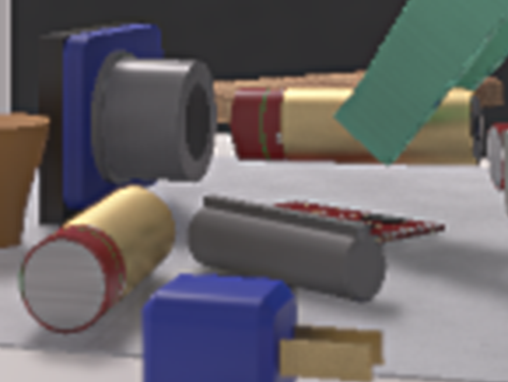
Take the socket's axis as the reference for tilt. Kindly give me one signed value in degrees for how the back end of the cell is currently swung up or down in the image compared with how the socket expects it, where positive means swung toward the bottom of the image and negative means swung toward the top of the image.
-2°

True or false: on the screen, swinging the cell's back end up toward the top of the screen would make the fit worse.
True

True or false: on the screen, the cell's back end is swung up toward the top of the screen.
True
